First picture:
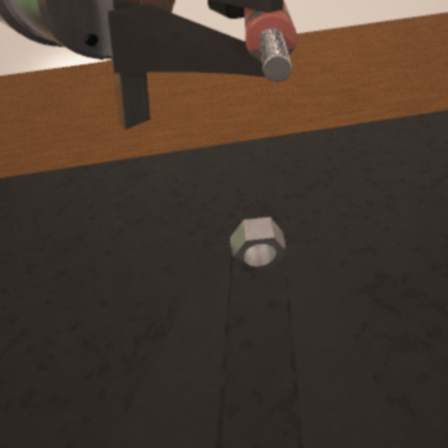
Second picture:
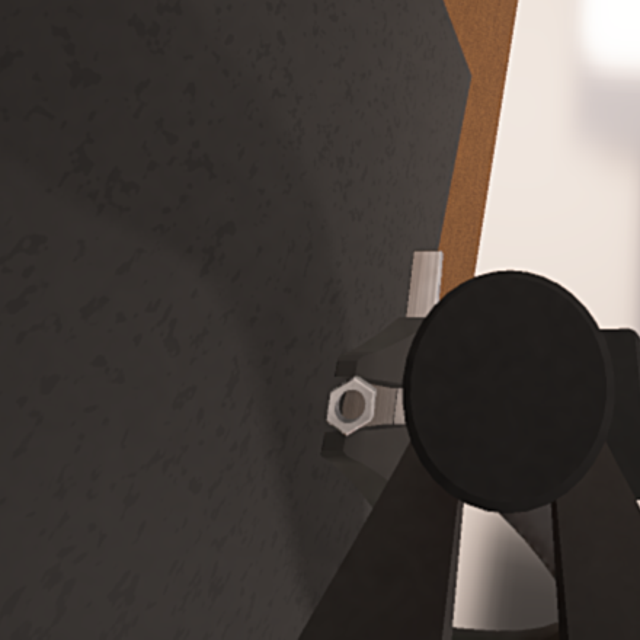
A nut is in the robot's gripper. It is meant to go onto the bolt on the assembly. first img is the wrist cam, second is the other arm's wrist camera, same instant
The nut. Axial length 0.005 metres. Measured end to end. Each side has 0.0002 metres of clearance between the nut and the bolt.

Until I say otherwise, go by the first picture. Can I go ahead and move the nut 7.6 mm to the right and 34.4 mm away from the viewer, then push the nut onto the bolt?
No. That move goes the wrong way. Tilt the nut's back end 5 degrees to the left and 9 degrees toward the viewer, pivoting on its leading end. Move the nut 7.6 mm to the right and 34.4 mm toward the viewer. Then slide it straight on.
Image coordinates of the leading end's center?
x=256, y=233
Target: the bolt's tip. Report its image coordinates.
x=277, y=69
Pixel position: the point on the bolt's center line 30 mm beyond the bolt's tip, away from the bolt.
x=295, y=156
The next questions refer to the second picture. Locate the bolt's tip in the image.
x=508, y=383
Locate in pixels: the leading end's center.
x=350, y=406
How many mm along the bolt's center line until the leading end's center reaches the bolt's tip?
5.9 mm
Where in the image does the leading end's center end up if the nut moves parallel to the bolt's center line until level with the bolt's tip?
x=342, y=407
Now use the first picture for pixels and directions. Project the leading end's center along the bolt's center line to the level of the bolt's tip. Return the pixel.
x=255, y=213
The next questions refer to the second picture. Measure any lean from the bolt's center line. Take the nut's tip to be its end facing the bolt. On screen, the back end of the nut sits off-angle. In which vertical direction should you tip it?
Down
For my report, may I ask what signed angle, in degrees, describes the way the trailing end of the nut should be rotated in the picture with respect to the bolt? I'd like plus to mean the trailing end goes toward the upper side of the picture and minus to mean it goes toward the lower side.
-6°
